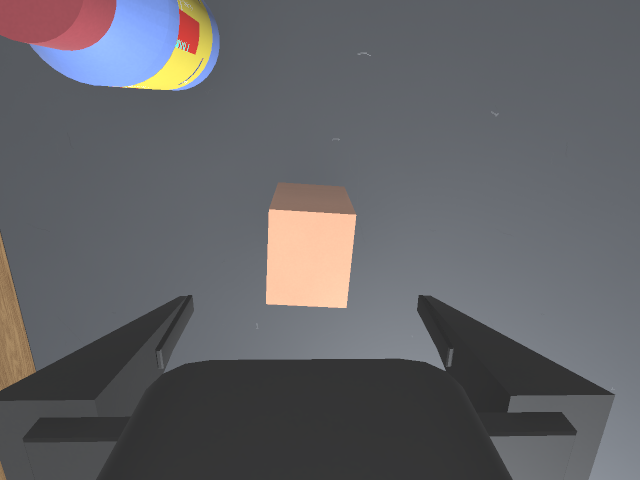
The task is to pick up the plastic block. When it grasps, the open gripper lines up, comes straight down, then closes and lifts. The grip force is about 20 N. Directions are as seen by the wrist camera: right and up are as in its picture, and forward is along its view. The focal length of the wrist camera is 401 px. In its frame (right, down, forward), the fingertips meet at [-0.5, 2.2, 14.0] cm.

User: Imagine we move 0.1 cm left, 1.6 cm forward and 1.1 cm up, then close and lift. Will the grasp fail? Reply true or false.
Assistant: true

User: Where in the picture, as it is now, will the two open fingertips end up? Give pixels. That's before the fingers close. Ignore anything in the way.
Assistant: [204, 268] and [405, 268]

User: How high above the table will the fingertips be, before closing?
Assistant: 5.8 cm

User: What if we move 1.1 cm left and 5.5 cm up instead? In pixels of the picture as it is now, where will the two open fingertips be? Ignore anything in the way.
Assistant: [161, 144] and [385, 146]

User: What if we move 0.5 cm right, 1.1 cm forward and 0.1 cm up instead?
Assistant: [216, 294] and [423, 294]
